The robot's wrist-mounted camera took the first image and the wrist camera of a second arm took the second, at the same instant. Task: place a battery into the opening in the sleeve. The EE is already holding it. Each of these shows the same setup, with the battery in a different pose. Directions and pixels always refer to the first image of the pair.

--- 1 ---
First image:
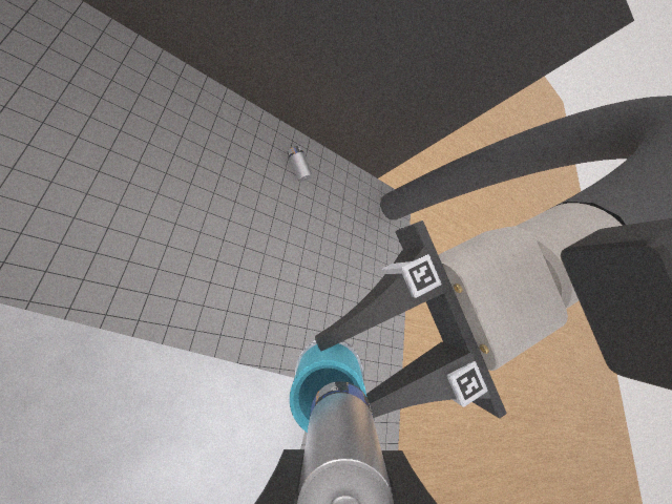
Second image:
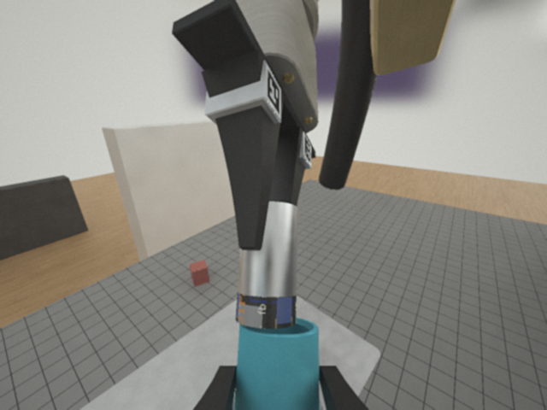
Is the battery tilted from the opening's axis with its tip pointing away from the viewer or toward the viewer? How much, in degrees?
0°

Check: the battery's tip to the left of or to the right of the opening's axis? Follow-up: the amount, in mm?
6 mm right

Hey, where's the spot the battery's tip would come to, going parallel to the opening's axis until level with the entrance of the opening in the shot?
(340, 408)

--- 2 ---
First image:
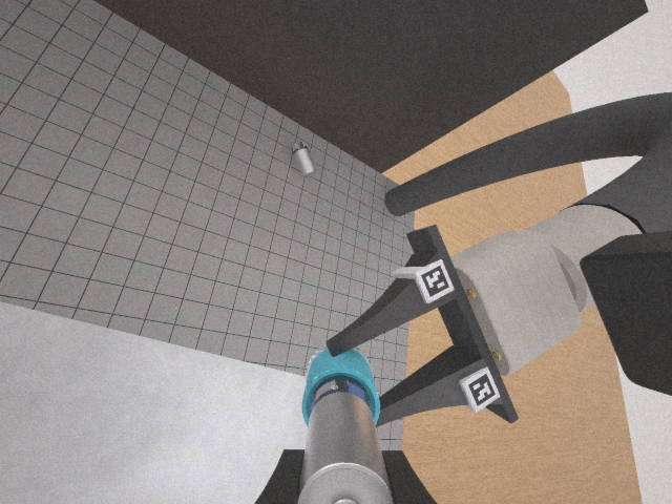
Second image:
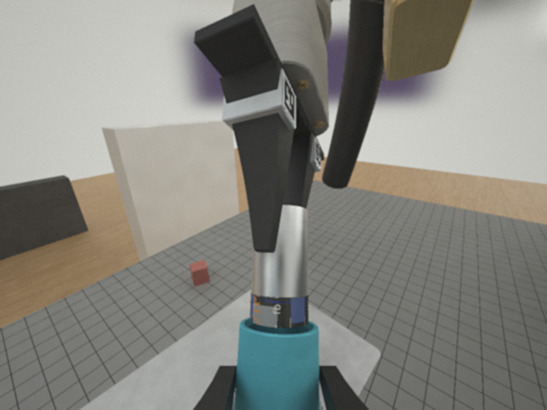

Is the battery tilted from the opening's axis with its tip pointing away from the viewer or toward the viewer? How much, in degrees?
0°

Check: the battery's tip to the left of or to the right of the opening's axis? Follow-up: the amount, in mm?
0 mm

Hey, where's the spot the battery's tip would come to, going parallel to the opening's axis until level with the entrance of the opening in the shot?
(340, 407)

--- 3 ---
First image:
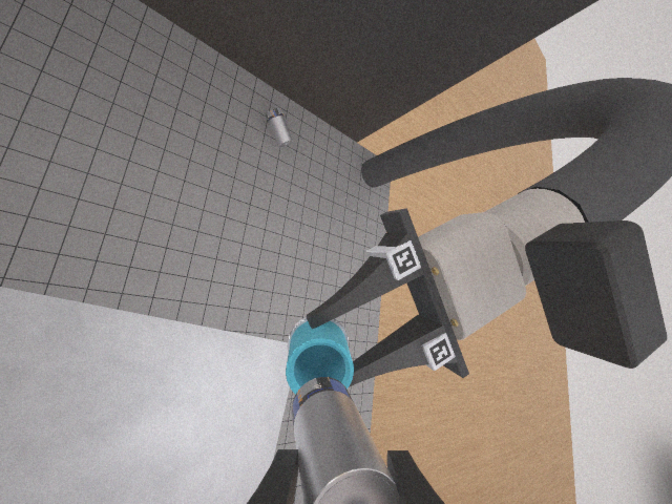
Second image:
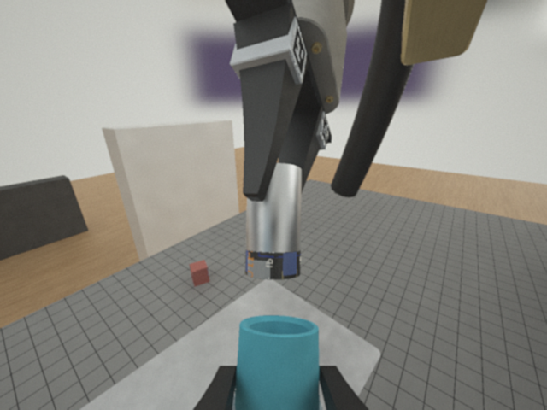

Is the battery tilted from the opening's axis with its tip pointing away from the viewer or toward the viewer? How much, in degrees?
2° away

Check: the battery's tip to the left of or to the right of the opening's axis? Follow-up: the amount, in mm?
0 mm

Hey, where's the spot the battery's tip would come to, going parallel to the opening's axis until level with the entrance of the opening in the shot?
(319, 378)

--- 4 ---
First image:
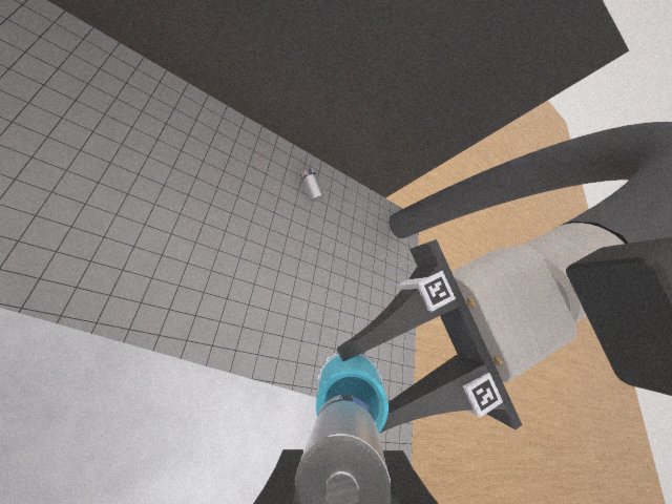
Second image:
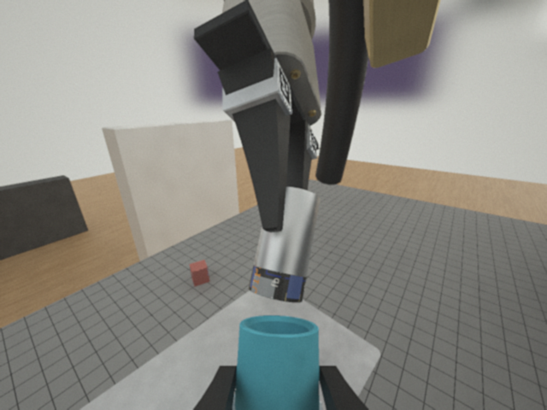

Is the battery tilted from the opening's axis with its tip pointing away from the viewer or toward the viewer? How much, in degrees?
10° away

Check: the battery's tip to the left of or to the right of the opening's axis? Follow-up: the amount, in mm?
3 mm left

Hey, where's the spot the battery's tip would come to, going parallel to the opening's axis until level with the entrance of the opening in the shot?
(345, 414)
